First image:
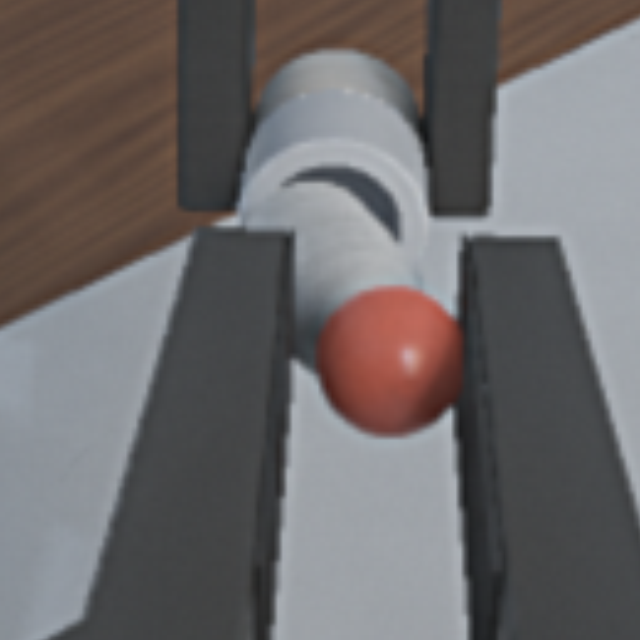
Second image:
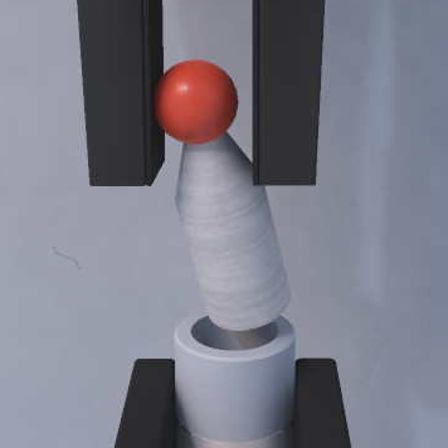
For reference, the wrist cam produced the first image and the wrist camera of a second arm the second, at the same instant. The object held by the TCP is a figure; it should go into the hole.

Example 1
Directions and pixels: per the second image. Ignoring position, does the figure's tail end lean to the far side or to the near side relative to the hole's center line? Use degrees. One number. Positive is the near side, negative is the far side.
+13
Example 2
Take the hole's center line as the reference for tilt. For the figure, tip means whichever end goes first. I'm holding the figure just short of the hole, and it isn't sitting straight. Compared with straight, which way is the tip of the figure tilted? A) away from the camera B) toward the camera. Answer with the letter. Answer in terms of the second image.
A
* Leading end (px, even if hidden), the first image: (307, 247)
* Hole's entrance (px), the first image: (332, 227)
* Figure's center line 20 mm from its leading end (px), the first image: (351, 306)
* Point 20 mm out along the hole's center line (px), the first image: (327, 331)
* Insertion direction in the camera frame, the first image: [-0.01, -0.37, 0.93]
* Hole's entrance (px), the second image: (234, 329)
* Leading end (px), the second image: (249, 304)
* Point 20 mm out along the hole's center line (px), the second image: (234, 205)
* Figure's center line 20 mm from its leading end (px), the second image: (220, 193)
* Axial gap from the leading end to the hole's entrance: 4 mm
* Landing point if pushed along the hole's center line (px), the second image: (249, 329)
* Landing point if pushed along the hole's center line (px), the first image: (309, 227)
